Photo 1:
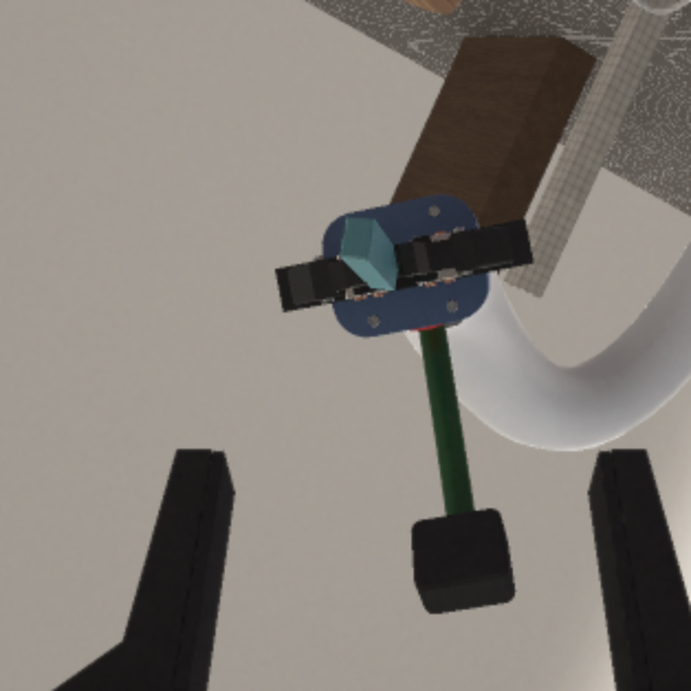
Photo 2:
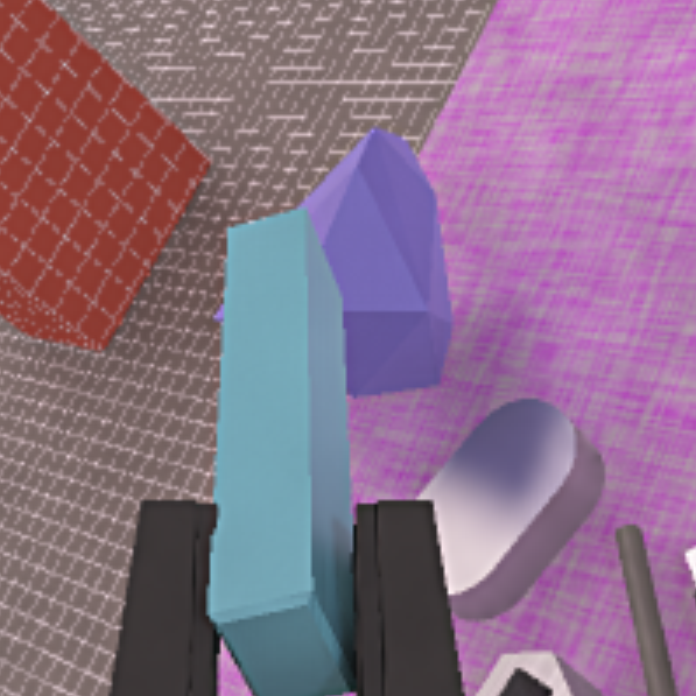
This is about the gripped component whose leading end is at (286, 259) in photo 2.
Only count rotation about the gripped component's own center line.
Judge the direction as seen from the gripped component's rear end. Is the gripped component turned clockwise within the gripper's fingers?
no
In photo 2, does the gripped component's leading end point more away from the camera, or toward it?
away
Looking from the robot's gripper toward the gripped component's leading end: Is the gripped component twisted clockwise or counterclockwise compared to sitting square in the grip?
counterclockwise
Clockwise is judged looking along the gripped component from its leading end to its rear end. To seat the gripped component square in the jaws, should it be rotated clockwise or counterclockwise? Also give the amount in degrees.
19 degrees counterclockwise
